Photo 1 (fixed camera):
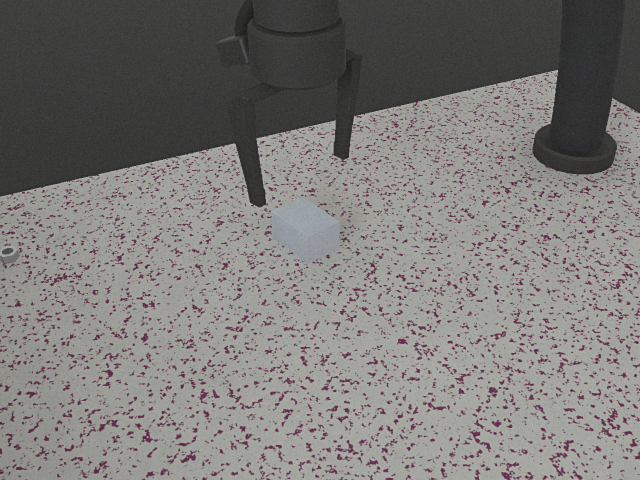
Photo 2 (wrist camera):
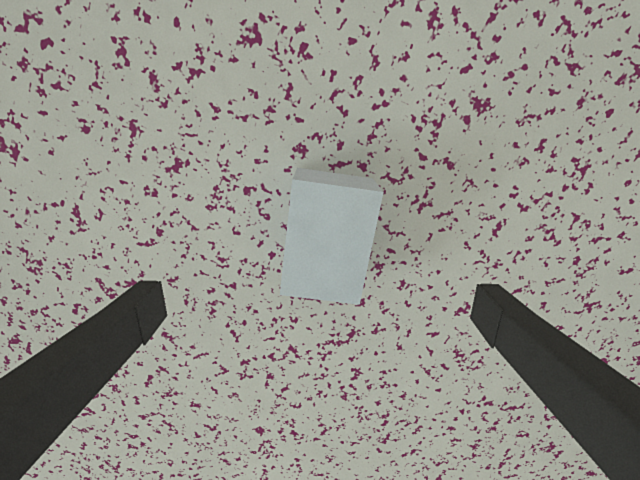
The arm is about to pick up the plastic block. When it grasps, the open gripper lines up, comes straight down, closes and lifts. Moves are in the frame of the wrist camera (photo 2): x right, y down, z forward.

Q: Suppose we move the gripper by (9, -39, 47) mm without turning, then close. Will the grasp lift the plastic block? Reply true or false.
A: true

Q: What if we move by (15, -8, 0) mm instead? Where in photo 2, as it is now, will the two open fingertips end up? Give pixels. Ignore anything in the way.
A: (211, 275) and (520, 277)

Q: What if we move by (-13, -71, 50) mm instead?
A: (186, 131) and (397, 133)

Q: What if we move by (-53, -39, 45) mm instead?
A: (96, 197) and (313, 199)

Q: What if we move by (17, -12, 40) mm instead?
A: (245, 257) and (470, 259)

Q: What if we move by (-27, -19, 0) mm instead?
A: (82, 241) and (391, 244)

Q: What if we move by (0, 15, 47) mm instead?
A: (211, 312) and (427, 314)

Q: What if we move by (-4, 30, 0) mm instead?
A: (151, 390) and (460, 393)

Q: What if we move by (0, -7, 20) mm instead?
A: (188, 271) and (449, 273)
